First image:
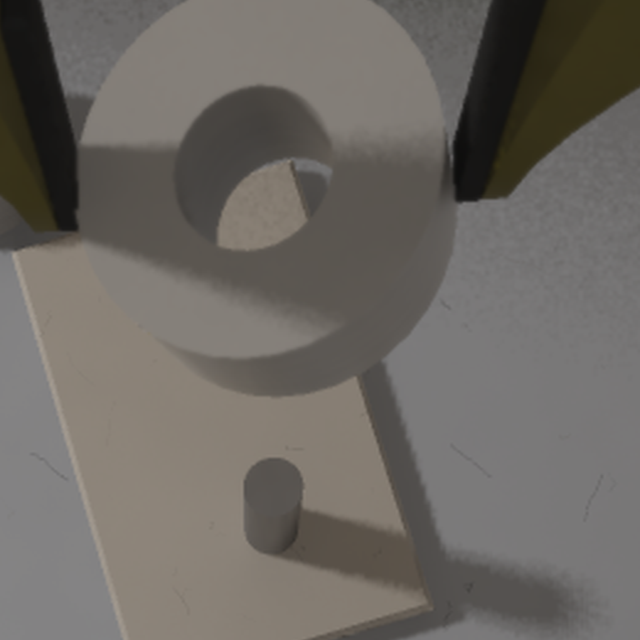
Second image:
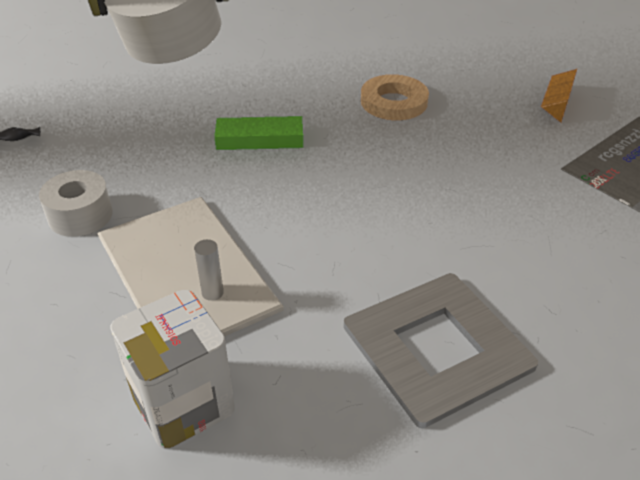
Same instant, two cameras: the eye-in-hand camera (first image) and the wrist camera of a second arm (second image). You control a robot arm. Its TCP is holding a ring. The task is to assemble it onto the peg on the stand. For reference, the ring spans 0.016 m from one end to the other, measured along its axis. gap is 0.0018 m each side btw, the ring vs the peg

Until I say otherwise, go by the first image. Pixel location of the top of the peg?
(273, 486)
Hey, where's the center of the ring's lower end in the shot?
(287, 230)
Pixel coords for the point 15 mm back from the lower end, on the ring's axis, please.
(255, 173)
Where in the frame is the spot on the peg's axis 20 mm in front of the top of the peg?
(275, 447)
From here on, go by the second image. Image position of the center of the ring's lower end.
(173, 32)
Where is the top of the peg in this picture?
(205, 247)
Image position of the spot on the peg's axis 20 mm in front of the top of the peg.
(199, 207)
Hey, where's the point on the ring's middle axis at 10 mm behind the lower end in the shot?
(162, 3)
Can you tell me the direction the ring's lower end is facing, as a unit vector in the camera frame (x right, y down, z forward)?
[0.15, 0.60, 0.79]
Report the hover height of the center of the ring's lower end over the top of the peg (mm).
90 mm
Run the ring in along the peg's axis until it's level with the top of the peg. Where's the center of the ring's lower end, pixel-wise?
(206, 249)
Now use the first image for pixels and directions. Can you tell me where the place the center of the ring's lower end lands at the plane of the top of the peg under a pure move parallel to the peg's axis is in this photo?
(273, 493)
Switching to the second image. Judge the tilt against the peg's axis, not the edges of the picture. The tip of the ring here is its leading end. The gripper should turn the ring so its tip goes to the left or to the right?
So the tip goes to the left.
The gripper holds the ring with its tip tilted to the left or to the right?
The tip is tilted to the right.
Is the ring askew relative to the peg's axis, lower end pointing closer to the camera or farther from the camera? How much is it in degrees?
farther, 7.5 degrees
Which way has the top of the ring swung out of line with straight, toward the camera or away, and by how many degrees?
Toward the camera, 7.5°
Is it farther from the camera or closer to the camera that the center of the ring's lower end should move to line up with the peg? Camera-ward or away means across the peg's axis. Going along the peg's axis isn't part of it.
farther
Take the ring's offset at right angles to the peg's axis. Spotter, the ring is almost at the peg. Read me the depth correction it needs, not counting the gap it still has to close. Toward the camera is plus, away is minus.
-1 mm
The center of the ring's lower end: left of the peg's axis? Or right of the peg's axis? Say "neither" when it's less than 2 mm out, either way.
neither
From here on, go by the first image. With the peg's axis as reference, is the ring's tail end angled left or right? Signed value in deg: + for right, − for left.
-10.7
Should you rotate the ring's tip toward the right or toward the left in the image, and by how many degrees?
Toward the left, 10.7°
